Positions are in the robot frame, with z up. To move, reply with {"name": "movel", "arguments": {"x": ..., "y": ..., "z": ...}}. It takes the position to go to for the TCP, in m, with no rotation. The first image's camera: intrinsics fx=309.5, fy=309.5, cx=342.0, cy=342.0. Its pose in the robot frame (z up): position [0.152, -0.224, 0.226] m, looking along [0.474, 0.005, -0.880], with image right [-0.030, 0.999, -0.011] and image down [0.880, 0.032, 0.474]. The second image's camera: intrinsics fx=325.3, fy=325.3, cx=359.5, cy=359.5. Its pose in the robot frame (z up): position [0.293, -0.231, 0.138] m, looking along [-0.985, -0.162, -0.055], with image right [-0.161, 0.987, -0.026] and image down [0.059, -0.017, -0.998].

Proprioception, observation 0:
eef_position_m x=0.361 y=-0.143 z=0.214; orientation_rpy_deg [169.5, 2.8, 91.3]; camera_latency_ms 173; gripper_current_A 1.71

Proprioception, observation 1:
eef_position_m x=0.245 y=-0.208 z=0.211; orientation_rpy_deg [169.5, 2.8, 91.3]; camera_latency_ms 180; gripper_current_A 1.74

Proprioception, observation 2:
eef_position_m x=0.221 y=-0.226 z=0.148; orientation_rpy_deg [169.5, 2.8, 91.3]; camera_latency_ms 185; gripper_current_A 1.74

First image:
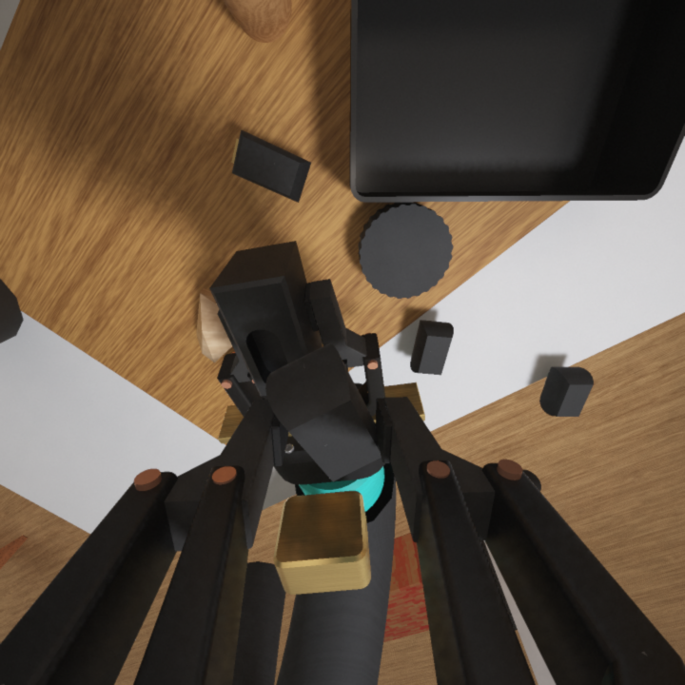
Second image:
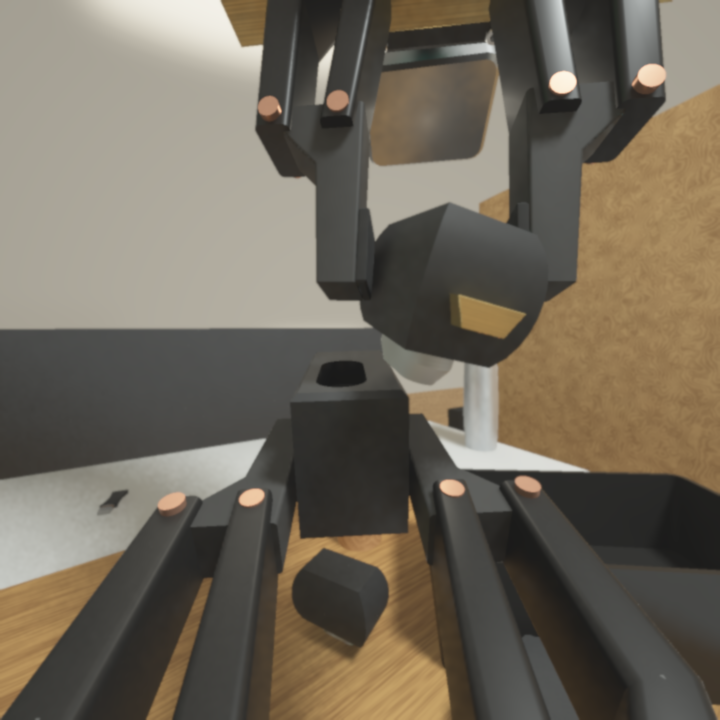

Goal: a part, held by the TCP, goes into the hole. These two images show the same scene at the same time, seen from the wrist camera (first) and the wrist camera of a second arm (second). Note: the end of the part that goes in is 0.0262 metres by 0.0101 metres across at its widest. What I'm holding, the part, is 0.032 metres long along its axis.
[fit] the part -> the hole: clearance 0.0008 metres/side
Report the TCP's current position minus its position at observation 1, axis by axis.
x=-0.024 y=-0.018 z=-0.063

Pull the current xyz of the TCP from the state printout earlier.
x=0.221 y=-0.226 z=0.148

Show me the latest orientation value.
[169.5, 2.8, 91.3]

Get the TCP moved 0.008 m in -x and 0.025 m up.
{"name": "movel", "arguments": {"x": 0.213, "y": -0.226, "z": 0.173}}

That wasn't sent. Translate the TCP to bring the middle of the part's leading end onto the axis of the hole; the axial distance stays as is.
{"name": "movel", "arguments": {"x": 0.217, "y": -0.242, "z": 0.149}}
